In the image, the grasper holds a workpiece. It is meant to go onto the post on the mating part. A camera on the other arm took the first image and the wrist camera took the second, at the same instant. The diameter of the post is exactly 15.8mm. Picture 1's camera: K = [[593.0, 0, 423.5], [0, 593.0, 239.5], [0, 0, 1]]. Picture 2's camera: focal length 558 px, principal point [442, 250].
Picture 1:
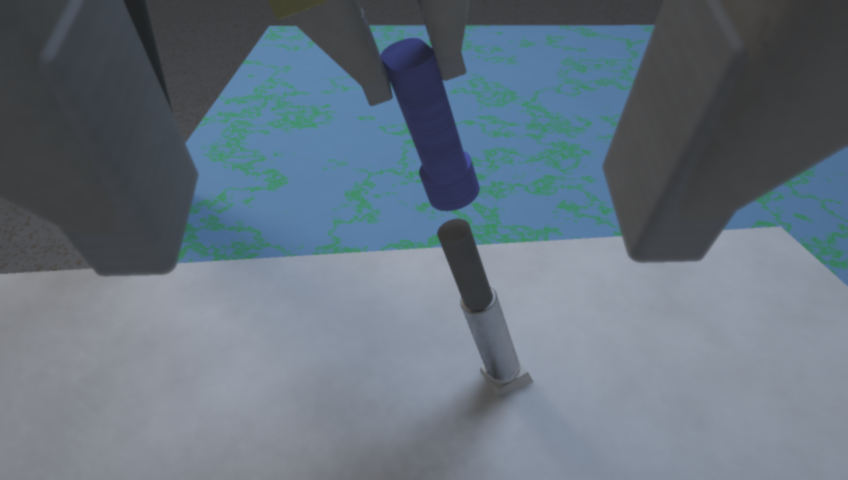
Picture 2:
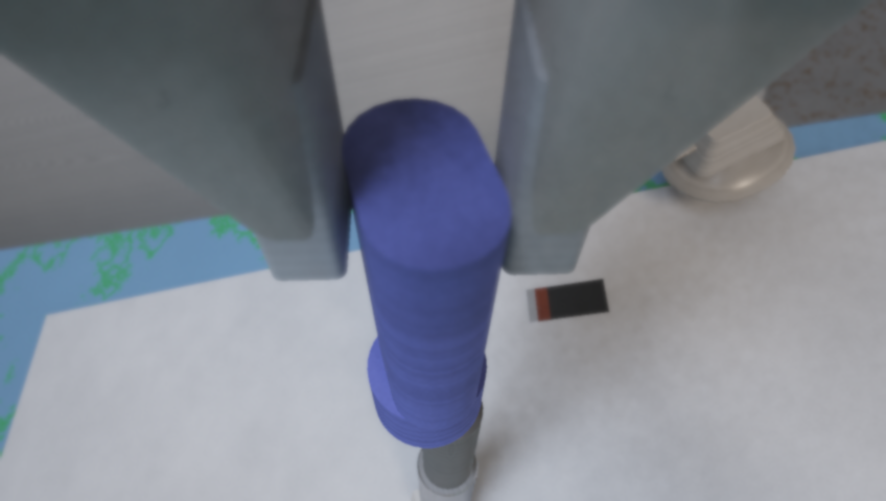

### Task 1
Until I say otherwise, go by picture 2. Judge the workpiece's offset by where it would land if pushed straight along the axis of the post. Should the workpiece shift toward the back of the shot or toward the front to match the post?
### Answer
Toward the back
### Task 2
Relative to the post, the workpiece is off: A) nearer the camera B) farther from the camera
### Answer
A
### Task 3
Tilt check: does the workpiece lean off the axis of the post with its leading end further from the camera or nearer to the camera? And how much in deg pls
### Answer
0°
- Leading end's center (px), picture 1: [454, 194]
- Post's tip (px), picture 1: [453, 230]
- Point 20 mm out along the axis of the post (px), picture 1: [441, 198]
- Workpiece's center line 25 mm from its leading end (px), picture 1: [439, 149]
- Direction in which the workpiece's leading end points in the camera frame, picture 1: [0.29, 0.70, 0.65]
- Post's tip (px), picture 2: [451, 408]
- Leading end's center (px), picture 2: [427, 394]
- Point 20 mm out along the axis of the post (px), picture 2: [454, 375]
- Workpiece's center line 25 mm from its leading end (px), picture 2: [426, 342]
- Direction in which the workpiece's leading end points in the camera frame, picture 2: [-0.01, 0.58, 0.81]
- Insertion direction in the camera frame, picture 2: [-0.01, 0.58, 0.81]
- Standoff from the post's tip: 18 mm
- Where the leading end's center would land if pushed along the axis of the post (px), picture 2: [428, 421]
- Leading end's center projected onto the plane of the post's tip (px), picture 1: [464, 222]
